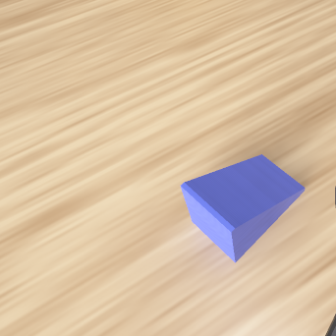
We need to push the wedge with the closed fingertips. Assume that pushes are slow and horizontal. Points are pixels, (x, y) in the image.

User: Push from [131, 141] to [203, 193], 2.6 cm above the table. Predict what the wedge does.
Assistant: It slides, and turns counterclockwise by about 20° (seen from above).
